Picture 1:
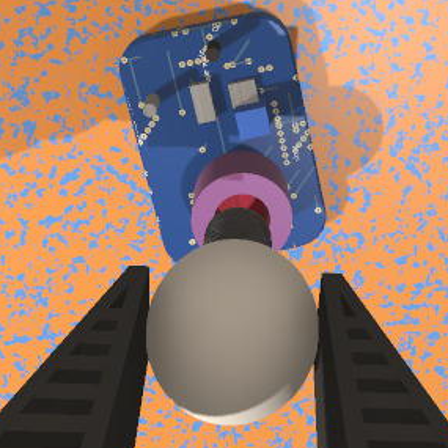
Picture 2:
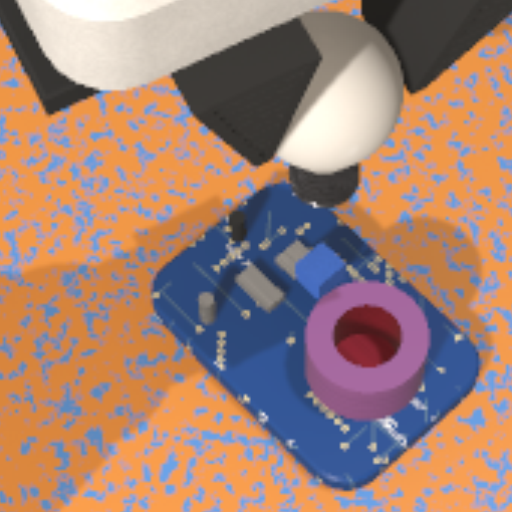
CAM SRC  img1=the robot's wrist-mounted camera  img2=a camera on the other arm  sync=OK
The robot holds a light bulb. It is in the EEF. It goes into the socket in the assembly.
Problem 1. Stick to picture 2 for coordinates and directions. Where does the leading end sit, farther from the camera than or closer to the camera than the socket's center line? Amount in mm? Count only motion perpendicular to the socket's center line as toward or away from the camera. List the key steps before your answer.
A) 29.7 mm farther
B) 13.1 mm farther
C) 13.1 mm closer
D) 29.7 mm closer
Picture 2: leading end at [324, 178], socket at [367, 335]
Picture 1: leading end at [237, 236], socket at [242, 220]
Let g be the gap along the axis, d the offset away from picture 2's camera, and s the offset to the right in picture 2
s ≈ -10.7 mm
In picture 2 it looks 29.3 mm out along the axis: 0.44 g + 0.9 d + 0.03 s = 29.3
In picture 1 it looks 3.2 mm out along the axis: 0.45 g - 0.72 d + 0.53 s = 3.2
Solving: g = 40.6 mm, d = 13.1 mm
Final answer: B
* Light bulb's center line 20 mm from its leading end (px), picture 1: [234, 291]
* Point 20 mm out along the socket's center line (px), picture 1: [242, 259]
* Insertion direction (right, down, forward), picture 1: [-0.07, -0.22, 0.97]
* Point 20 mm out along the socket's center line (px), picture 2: [371, 292]
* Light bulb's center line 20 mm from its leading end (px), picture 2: [323, 123]
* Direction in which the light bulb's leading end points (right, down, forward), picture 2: [0.04, 0.43, 0.90]
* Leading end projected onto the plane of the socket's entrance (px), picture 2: [320, 277]
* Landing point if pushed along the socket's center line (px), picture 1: [237, 159]
